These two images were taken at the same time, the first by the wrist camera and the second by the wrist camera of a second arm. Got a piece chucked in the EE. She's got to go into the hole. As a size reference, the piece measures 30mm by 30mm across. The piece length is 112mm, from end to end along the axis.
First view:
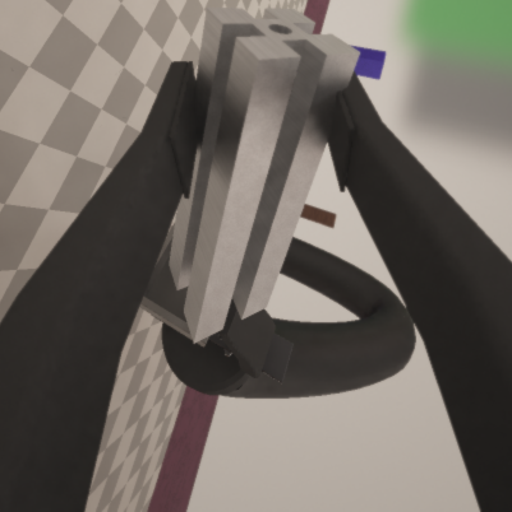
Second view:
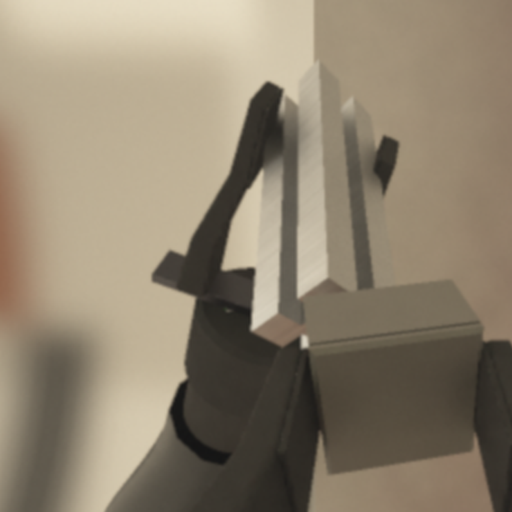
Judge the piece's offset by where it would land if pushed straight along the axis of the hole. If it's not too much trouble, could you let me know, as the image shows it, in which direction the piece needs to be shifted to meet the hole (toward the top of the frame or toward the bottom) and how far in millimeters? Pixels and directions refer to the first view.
Toward the top of the frame, 6.3 mm
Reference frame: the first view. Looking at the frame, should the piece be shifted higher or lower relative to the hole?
Higher
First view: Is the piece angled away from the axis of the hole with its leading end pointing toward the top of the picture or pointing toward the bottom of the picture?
Down
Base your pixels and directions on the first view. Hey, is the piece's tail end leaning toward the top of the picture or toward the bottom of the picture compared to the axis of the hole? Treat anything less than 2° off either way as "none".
Up
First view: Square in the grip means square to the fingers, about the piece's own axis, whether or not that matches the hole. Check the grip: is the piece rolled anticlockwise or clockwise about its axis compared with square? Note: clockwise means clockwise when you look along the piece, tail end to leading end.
Anticlockwise
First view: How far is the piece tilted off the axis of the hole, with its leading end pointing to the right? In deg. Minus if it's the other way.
-4
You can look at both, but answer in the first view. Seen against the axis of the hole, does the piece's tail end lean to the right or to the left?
Right
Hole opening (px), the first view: (190, 274)
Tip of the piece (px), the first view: (216, 285)
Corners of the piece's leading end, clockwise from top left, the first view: (168, 264), (233, 240), (266, 307), (193, 343)
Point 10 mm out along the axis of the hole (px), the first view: (190, 269)
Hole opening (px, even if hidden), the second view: (381, 349)
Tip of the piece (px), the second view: (328, 329)
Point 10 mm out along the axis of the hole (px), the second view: (375, 330)
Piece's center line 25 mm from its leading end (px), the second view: (325, 266)
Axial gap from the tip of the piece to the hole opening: 15.5 mm
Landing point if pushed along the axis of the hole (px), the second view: (333, 359)
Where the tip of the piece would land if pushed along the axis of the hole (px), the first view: (214, 291)
